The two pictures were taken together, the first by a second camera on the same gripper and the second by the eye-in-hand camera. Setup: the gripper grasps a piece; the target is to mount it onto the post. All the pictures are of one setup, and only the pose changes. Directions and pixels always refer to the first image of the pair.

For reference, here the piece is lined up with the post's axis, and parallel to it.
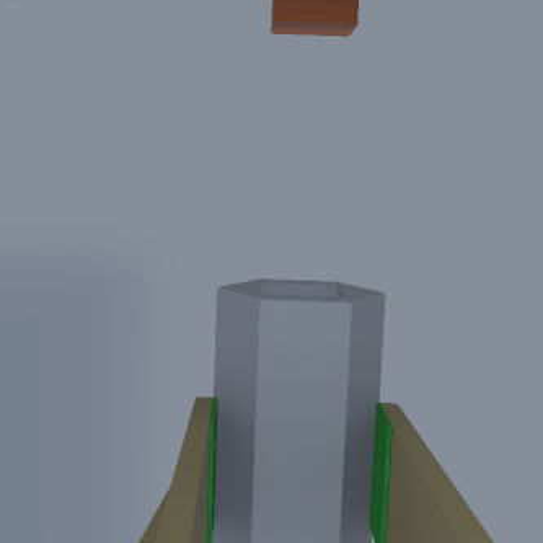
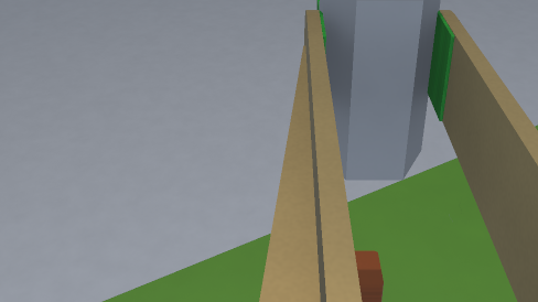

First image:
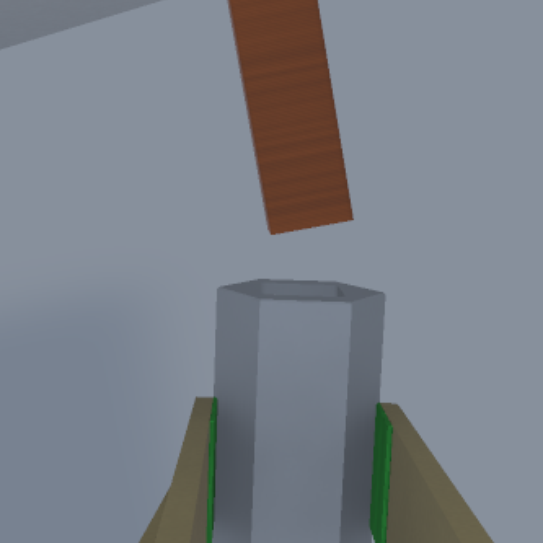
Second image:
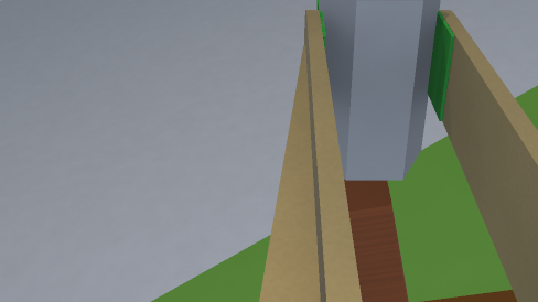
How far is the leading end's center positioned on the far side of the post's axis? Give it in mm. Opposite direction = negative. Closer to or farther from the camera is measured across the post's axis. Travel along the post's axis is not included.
2.9
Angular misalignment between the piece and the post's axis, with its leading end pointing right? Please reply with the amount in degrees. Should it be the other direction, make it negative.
12
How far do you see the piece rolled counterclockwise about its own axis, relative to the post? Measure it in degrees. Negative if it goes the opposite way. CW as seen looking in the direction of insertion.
1
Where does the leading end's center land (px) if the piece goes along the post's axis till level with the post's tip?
[290, 226]

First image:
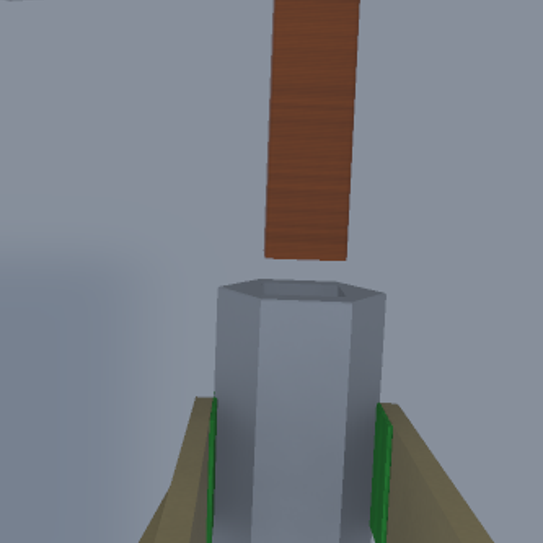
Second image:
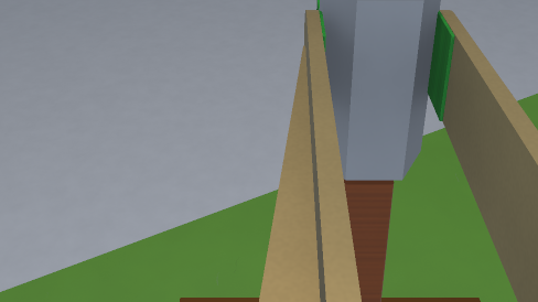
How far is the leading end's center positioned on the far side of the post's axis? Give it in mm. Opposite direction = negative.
0.1
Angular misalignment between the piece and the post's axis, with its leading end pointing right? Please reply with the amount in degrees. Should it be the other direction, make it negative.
0
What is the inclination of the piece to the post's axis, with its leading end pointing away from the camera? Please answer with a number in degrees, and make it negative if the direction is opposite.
0
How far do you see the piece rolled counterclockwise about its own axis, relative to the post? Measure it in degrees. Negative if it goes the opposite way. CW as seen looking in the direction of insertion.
0
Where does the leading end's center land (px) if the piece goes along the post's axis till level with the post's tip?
[303, 255]

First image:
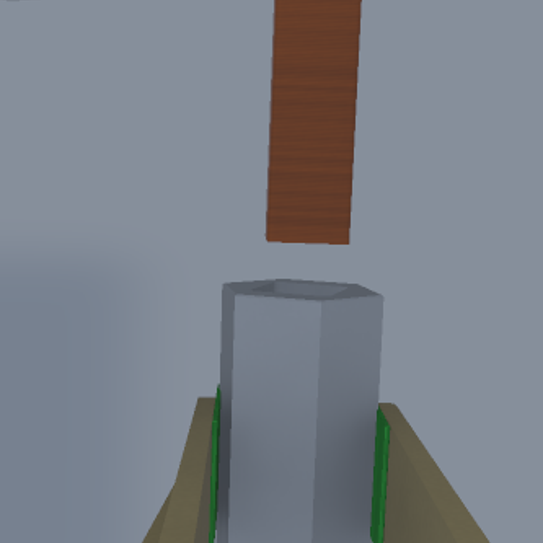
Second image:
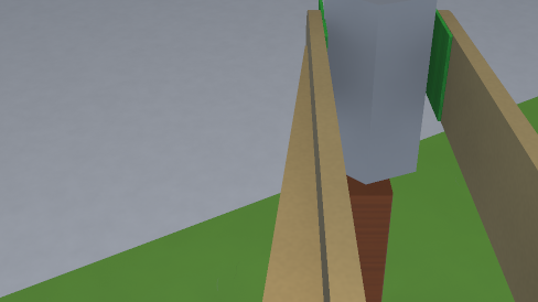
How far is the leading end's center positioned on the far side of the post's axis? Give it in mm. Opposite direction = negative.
1.4
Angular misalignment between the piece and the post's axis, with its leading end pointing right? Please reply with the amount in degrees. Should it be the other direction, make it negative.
0
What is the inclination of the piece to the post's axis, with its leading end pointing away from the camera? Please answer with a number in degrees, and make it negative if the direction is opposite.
1
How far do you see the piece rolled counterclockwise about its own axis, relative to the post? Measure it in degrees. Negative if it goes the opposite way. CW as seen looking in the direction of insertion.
20
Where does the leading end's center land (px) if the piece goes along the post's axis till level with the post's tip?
[302, 238]

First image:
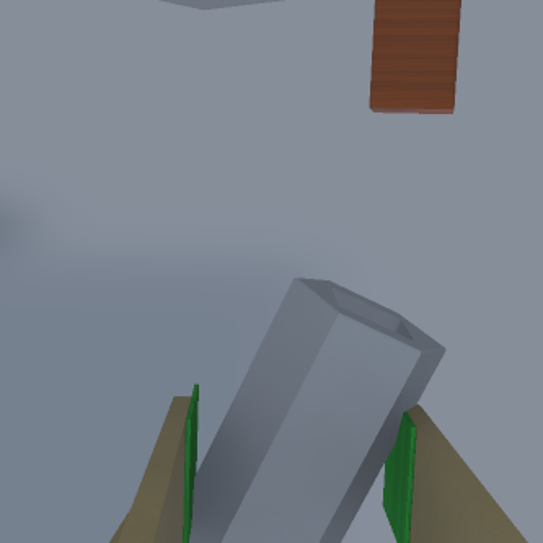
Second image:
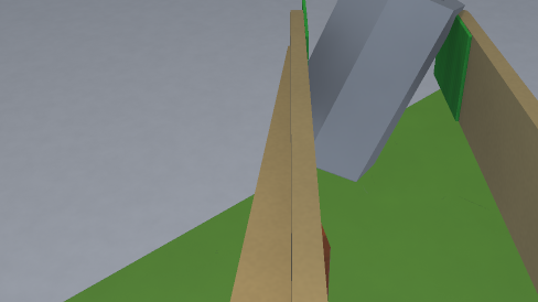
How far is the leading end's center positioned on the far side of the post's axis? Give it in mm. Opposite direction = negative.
-2.9
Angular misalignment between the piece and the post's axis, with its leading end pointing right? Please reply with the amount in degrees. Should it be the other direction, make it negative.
24
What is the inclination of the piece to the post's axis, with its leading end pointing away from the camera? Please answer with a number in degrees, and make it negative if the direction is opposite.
-1
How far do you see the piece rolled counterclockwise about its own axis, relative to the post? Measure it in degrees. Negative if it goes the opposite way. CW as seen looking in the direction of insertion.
-12
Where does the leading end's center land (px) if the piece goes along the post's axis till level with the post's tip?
[382, 109]
